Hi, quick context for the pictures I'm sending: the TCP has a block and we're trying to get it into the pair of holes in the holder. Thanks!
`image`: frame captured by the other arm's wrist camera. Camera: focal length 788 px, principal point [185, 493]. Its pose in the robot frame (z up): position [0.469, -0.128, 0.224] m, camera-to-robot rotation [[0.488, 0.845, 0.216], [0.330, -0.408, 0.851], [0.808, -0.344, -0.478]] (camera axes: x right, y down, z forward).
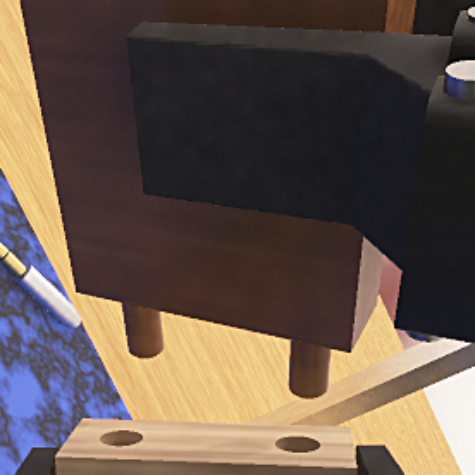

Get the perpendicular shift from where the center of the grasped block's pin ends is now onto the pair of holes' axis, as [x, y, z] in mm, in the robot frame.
[-0.4, -6.5, -0.7]
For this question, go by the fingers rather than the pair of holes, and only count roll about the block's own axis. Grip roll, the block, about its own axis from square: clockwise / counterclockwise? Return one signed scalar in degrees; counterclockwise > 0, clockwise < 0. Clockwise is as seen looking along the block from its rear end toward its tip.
-5.6
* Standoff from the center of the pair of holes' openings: 10.8 mm
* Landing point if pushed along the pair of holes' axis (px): [223, 428]
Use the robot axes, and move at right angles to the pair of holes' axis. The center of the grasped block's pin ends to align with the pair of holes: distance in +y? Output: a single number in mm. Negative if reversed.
-6.5
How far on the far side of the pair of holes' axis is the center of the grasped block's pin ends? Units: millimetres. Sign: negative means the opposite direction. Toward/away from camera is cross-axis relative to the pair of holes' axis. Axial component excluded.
6.0
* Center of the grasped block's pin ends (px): [224, 368]
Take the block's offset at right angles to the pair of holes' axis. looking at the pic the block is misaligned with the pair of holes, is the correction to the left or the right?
to the left
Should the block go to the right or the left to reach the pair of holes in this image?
The left
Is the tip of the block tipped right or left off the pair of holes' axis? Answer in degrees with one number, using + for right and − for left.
2.3
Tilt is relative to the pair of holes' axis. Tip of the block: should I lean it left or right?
Left.
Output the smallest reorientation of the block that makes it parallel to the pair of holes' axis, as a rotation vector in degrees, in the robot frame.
[-11, -4, -18]
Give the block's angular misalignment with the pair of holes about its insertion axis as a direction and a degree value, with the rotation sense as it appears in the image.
clockwise 19.2 deg
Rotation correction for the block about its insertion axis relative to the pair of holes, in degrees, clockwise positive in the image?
-19.2
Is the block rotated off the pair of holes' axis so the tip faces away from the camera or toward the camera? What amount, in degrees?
Away, 21.5°
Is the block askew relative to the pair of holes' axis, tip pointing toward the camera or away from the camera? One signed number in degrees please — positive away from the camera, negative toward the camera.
21.5
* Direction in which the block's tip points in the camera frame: [0.07, 0.68, 0.73]
